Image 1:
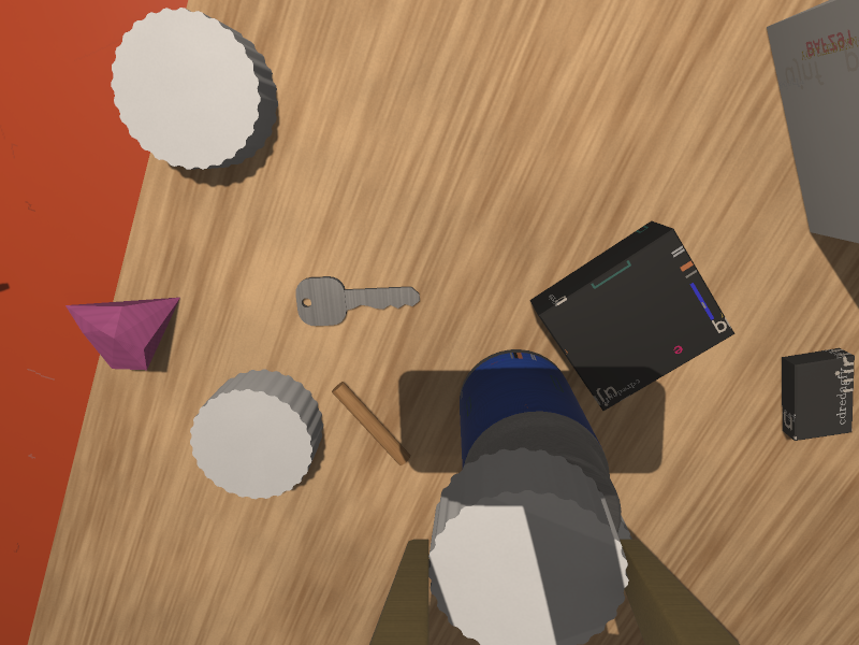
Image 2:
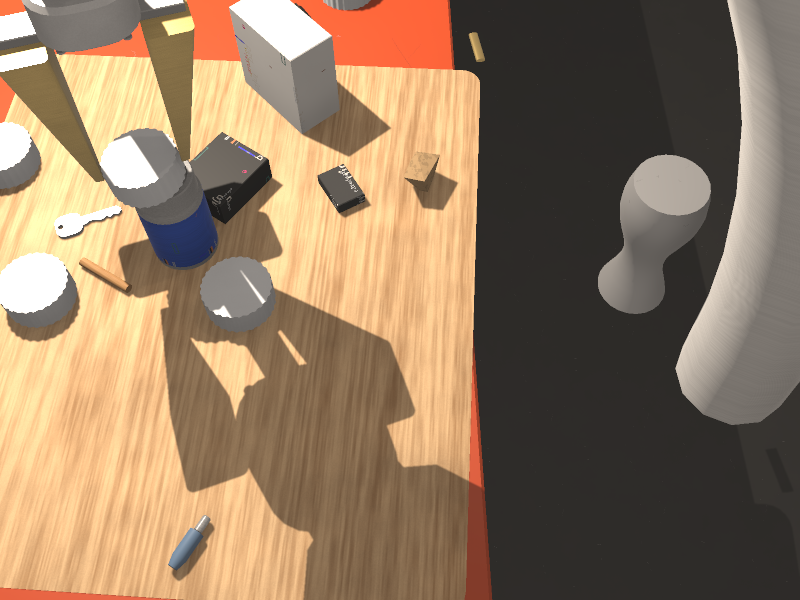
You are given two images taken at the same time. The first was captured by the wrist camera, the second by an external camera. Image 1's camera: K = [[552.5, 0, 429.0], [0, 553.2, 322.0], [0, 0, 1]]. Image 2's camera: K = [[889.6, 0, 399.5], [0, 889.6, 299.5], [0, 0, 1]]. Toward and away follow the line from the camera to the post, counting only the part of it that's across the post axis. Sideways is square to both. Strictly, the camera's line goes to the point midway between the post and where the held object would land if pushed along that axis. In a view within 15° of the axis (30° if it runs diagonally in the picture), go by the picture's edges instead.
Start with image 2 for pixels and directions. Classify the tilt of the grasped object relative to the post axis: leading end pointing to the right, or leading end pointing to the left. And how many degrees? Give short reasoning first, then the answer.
Leading end at (148, 177)
20 mm back along its center line: (138, 158)
If it were straight, that would be at (140, 158)
The difference has a component of 2.1 px to the left
At about 1.6 px/mm, that's 2.1 / 1.6 = 1.3 mm
Its rear end leans asin(1.3 / 20) = 4° that way, so its leading end points to the right
=> 4° right
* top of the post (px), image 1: (546, 520)
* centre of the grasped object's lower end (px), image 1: (521, 525)
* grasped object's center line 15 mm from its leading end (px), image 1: (524, 562)
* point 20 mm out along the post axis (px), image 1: (560, 570)
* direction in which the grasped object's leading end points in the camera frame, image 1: [0.10, -0.28, 0.96]
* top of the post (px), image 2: (160, 175)
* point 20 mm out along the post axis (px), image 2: (152, 156)
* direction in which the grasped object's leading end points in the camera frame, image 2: [0.08, 0.50, 0.86]
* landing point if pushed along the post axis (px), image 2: (149, 179)
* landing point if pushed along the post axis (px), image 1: (520, 521)
